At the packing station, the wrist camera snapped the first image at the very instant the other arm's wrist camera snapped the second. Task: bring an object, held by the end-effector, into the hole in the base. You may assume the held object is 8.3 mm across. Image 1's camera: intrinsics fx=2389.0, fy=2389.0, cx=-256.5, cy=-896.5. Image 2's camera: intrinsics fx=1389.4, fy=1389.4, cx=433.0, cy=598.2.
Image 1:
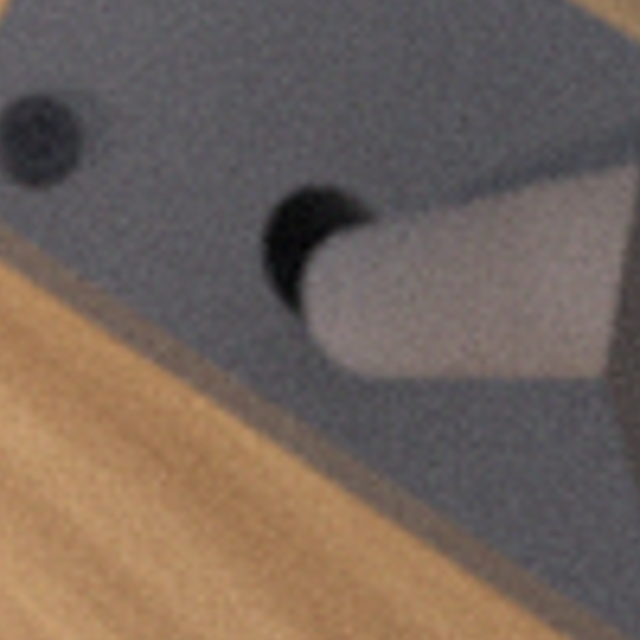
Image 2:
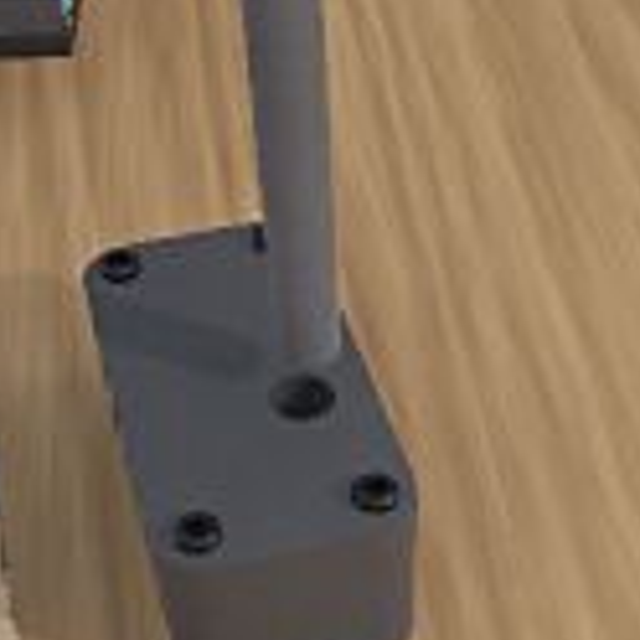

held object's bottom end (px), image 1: (369, 301)
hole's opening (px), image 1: (327, 255)
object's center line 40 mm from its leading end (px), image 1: (568, 278)
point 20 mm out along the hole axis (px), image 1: (401, 241)
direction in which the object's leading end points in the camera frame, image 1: [-0.01, 0.47, 0.88]
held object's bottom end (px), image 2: (309, 345)
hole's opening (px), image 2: (301, 397)
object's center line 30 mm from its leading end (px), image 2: (292, 134)
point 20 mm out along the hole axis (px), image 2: (292, 271)
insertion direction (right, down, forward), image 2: [-0.02, 0.63, 0.78]
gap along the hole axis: 0.6 cm
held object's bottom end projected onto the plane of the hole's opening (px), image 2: (311, 382)
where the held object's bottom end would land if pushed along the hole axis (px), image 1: (347, 304)

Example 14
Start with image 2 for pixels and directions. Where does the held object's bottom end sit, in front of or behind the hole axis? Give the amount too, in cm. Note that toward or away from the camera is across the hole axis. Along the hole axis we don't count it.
behind, 0.3 cm

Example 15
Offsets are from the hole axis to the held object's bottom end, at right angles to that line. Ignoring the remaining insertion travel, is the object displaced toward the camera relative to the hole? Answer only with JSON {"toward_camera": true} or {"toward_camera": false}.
{"toward_camera": false}

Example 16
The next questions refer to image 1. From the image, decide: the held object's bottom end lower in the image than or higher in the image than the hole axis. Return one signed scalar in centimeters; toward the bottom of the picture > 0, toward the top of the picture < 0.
0.3

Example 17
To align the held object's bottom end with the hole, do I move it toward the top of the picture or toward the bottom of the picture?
up
